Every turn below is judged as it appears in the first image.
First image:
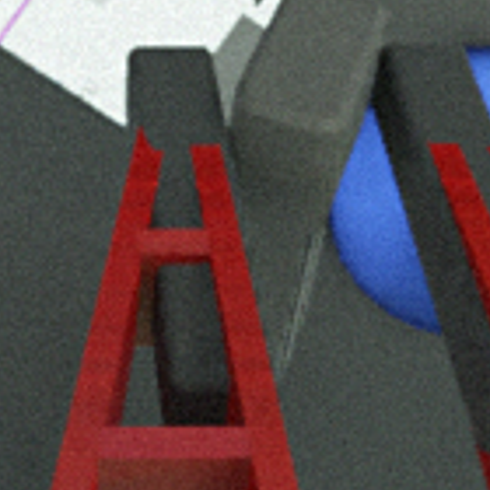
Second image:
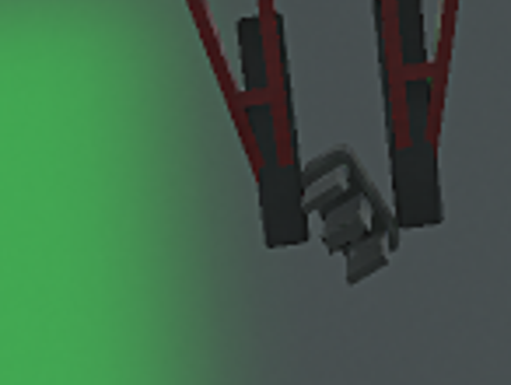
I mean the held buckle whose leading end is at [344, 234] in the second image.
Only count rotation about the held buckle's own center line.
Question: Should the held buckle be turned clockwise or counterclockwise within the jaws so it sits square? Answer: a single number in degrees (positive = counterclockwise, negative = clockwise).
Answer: 24.2

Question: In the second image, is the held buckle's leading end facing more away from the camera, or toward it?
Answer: Toward
